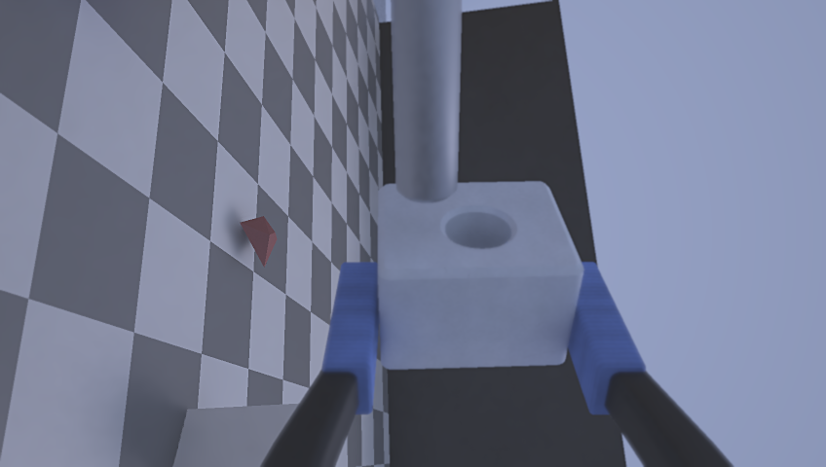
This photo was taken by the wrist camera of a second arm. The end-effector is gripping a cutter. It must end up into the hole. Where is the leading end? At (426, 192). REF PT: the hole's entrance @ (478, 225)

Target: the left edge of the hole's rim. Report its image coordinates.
(445, 224)
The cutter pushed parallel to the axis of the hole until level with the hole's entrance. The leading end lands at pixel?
(425, 232)
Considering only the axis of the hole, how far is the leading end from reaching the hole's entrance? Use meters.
0.0090 m
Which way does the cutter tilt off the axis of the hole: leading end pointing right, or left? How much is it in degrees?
Right, 1 degree
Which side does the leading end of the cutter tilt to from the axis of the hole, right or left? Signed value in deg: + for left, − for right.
-1
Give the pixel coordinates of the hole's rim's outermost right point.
(512, 227)
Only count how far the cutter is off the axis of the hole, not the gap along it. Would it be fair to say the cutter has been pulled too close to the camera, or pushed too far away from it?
pulled
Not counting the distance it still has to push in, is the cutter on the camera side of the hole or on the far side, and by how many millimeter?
On the camera side, 3.0 mm.
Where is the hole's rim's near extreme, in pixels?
(478, 245)
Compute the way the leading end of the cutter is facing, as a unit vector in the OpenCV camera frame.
[0.01, 0.87, 0.50]
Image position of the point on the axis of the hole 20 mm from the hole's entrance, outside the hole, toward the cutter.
(485, 133)
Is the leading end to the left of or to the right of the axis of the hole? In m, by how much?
Left, 0.0101 m
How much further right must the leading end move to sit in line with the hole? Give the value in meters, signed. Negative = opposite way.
0.0101
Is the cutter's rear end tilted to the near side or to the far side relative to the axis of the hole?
Far side
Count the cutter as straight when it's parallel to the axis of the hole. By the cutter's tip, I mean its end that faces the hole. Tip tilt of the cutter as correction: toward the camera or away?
As correction, the tip should be tilted 5° away from the camera.
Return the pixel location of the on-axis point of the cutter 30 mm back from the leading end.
(426, 24)
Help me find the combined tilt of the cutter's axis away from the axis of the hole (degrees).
5 degrees
